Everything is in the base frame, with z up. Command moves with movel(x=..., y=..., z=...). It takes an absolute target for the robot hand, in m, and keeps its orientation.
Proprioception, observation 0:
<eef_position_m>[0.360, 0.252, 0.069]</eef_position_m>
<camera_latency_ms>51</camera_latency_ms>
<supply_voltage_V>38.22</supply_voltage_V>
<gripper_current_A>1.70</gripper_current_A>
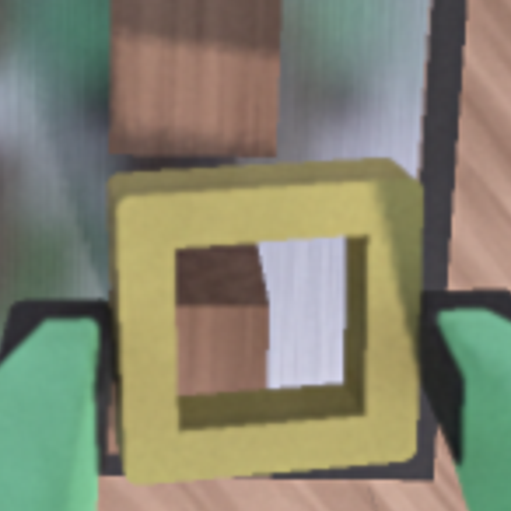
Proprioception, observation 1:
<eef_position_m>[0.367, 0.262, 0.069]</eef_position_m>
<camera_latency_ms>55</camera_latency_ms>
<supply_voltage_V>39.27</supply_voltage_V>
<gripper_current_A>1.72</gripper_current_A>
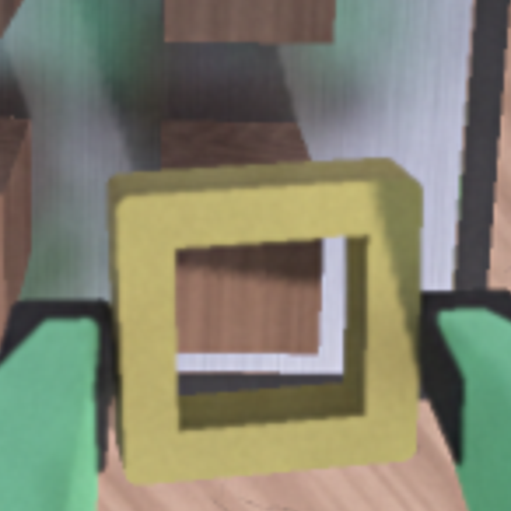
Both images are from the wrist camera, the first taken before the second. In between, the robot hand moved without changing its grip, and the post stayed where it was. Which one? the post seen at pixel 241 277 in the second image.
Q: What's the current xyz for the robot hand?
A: [0.367, 0.262, 0.069]
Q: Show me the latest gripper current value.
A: 1.72 A
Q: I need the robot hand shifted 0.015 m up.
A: movel(x=0.367, y=0.262, z=0.084)
